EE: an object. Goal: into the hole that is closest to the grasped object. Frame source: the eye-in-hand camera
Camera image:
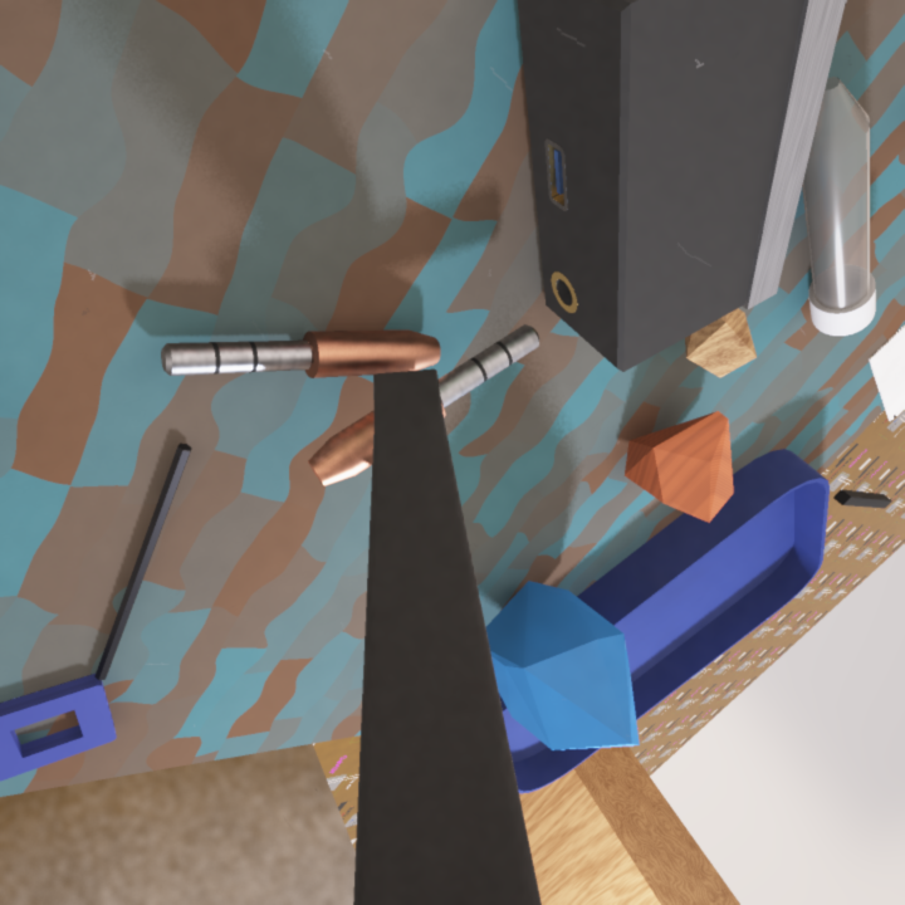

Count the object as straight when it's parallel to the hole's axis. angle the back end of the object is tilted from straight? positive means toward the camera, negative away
+4°

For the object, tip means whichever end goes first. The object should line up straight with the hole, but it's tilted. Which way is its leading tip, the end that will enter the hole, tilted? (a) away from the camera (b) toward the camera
a

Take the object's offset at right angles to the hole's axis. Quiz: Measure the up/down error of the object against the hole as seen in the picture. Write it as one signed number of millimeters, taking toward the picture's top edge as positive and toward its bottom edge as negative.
-5.4 mm

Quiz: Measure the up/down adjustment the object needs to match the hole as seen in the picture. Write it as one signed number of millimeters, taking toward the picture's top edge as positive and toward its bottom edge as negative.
+5.4 mm

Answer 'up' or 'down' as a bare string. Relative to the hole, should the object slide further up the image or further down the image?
up

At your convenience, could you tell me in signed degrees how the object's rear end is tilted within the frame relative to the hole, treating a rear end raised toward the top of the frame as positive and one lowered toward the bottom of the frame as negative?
-4°

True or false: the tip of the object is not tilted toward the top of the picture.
False

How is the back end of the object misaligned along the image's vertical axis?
Tilted down
